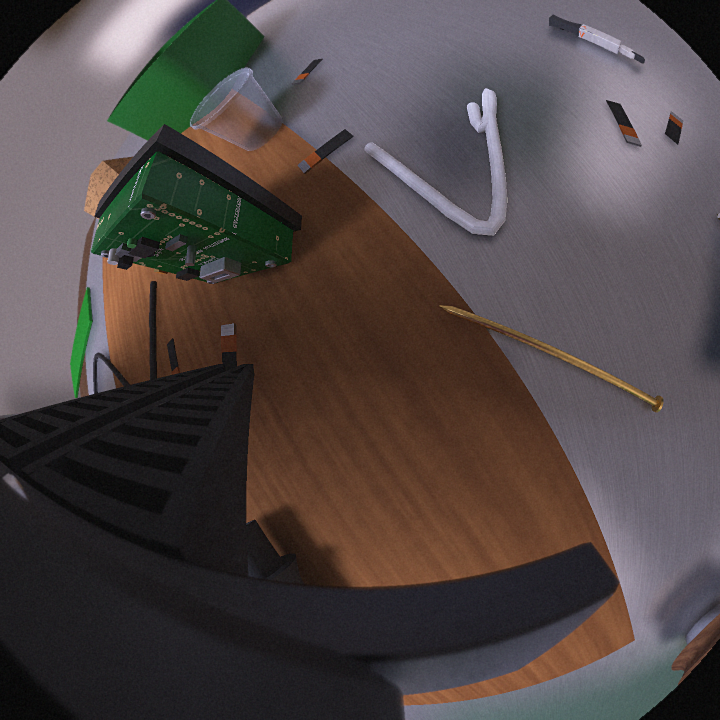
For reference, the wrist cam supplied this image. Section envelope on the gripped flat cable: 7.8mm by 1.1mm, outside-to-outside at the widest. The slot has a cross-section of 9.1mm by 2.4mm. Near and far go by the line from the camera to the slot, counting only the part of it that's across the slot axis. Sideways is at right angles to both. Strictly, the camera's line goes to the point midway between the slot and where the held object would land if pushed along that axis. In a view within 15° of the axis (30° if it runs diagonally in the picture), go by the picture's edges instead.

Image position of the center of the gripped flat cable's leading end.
(228,324)
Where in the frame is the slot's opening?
(219,276)
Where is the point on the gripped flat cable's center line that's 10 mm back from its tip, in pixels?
(228,351)
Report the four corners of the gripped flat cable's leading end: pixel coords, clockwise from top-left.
(220,325), (233,323), (236,323), (223,325)
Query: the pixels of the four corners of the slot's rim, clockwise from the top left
(209,278), (224,273), (229,275), (214,279)
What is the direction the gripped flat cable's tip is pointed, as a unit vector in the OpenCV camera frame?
[-0.03, -1.00, -0.04]
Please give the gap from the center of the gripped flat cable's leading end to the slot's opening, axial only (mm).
19
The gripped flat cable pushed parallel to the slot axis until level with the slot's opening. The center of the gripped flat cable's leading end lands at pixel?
(231,274)
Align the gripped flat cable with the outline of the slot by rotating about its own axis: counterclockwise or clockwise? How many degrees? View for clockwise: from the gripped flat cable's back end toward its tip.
2 degrees clockwise
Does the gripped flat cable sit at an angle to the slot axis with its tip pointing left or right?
Left
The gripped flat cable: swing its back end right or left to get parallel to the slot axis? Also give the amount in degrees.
3 degrees left
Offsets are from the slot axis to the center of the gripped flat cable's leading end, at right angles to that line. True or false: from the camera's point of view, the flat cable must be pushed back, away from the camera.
True
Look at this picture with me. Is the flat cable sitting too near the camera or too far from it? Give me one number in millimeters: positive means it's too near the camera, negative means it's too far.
+3 mm
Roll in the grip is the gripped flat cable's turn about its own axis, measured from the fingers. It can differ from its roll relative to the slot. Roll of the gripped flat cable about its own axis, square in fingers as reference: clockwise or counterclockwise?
Counterclockwise
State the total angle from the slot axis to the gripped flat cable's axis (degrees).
4
